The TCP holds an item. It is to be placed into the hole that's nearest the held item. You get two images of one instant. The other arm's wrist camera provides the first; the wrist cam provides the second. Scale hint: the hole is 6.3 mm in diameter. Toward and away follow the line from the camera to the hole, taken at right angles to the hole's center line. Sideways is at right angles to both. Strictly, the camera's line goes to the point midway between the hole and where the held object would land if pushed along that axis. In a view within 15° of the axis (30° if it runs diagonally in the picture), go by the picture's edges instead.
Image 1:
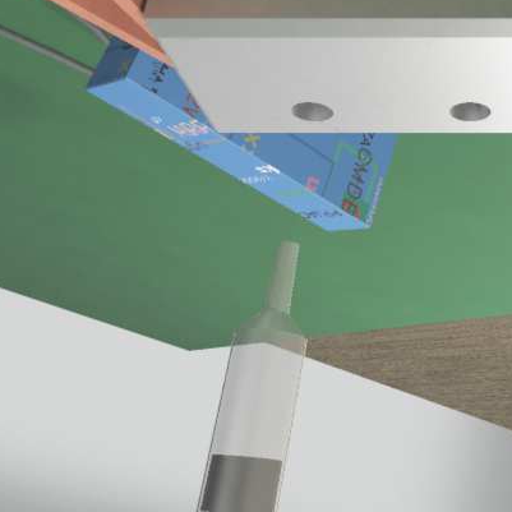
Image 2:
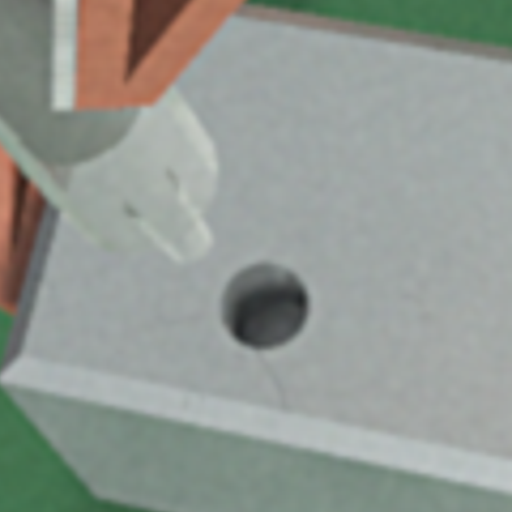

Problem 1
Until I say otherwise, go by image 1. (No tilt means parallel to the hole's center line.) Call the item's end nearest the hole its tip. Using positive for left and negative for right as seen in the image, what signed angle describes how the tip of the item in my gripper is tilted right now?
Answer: -3°
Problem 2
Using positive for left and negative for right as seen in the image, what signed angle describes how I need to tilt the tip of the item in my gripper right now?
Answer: 3°
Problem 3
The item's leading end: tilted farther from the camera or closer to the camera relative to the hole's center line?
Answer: closer
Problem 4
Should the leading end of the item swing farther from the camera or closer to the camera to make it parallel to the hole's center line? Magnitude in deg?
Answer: 2 degrees farther
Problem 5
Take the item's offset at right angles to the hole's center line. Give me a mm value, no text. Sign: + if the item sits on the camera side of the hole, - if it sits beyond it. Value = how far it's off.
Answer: -2.4
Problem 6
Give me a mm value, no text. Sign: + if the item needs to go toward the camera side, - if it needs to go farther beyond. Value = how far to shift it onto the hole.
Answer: 2.4
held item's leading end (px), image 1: (288, 244)
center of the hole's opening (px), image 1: (312, 112)
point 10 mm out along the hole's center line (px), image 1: (304, 173)
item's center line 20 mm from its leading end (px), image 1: (259, 396)
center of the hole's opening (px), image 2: (264, 306)
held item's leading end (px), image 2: (189, 241)
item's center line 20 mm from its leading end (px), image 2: (104, 134)
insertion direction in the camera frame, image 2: [0.23, 0.38, 0.90]
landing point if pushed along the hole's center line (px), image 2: (236, 330)
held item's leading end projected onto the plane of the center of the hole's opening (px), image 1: (304, 118)
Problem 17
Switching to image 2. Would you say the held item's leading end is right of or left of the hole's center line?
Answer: left
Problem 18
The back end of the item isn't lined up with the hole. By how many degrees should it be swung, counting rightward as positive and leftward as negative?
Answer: +4°
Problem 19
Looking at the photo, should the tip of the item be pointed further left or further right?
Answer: It should be pointed further left.
